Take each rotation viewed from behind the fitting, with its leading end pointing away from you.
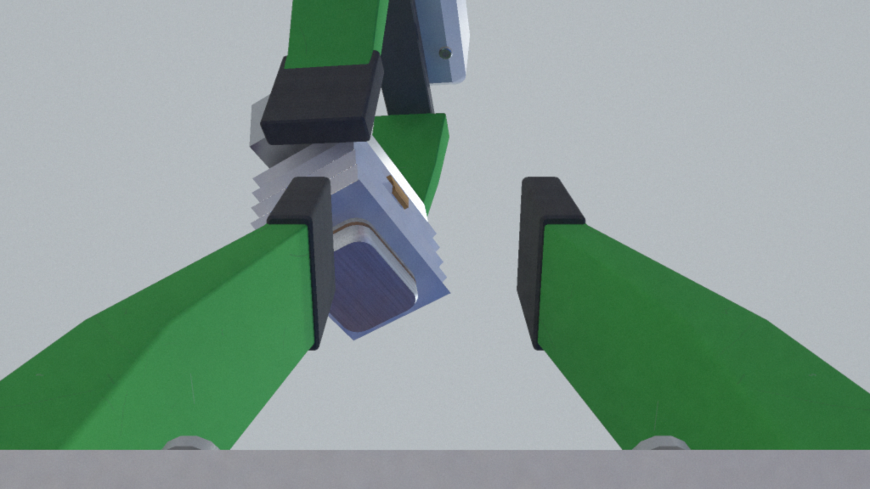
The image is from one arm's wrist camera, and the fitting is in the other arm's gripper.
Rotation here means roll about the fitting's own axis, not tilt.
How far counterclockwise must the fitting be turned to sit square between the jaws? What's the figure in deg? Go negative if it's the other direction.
19
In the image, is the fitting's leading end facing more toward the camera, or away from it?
Toward
